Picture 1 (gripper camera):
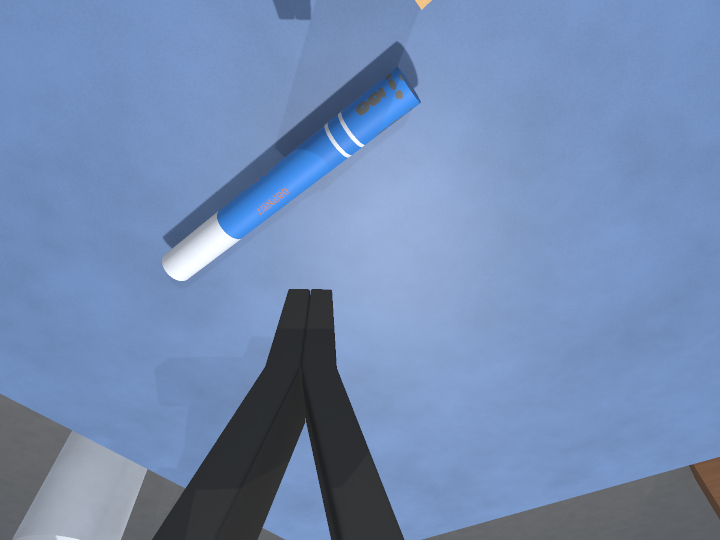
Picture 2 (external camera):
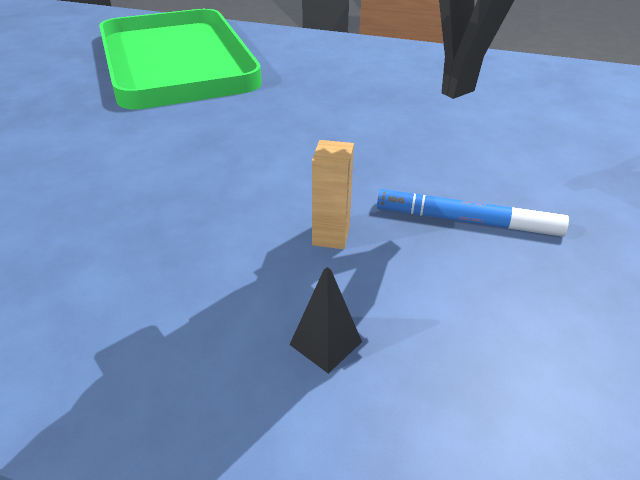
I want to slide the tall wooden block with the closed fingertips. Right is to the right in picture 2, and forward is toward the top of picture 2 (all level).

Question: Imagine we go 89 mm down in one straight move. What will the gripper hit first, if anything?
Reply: The marker
